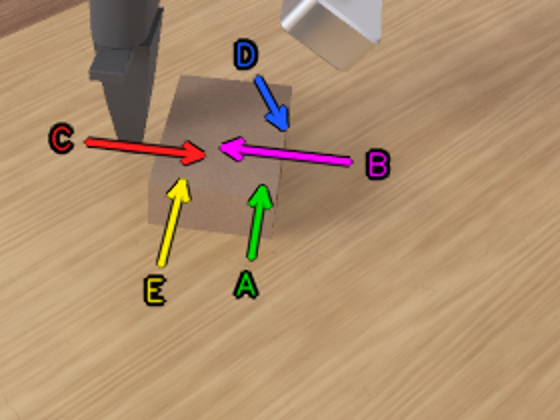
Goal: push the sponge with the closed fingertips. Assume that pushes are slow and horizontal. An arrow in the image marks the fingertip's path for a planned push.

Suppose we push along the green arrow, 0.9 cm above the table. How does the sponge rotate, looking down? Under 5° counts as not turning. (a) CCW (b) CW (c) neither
a
